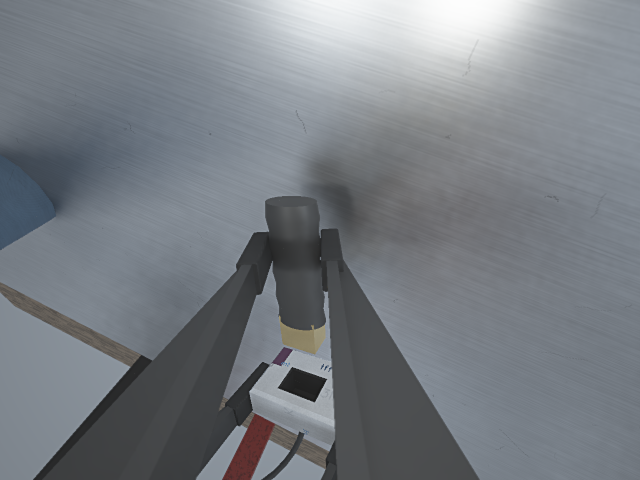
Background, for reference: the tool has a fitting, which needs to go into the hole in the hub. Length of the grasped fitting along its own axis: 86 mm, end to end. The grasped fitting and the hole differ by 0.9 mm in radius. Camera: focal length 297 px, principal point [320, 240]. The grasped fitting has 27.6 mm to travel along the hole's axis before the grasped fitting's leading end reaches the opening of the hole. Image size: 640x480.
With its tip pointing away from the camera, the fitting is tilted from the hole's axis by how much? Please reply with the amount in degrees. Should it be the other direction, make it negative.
0.0
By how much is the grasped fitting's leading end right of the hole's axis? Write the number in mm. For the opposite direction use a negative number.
3.6
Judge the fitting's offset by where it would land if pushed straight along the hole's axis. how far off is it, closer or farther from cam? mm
farther, 5.0 mm
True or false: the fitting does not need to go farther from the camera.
True
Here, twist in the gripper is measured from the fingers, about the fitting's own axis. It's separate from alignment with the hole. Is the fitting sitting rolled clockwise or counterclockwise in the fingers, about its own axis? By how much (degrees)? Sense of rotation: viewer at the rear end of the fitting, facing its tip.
Clockwise, 25.4°
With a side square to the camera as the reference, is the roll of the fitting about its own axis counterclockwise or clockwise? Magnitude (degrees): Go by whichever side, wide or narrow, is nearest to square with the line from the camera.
Clockwise, 31.9°
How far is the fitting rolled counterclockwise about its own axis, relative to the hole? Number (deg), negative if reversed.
0.0
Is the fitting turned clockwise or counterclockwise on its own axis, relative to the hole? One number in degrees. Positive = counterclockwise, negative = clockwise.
0.0
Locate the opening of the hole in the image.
[302, 383]
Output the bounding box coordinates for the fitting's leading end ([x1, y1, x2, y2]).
[283, 330, 324, 354]
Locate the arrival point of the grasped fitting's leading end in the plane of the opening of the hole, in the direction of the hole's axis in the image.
[307, 376]
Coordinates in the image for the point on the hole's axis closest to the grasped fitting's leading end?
[298, 348]
